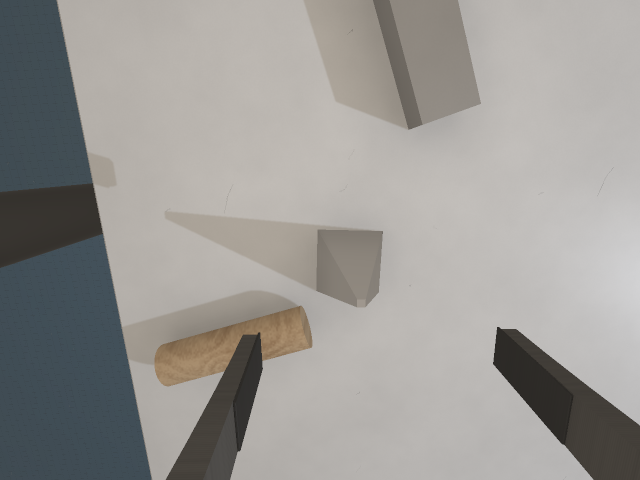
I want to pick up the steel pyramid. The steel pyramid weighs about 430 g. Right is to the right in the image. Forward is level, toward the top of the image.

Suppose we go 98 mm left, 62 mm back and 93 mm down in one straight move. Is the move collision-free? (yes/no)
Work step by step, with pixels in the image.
Path of the gripper's tip: [378, 348] to [208, 355]
Height above the table: 116 mm to 23 mm
After 139 mm, a finger hits the wooden rod at [280, 343].
Answer: no
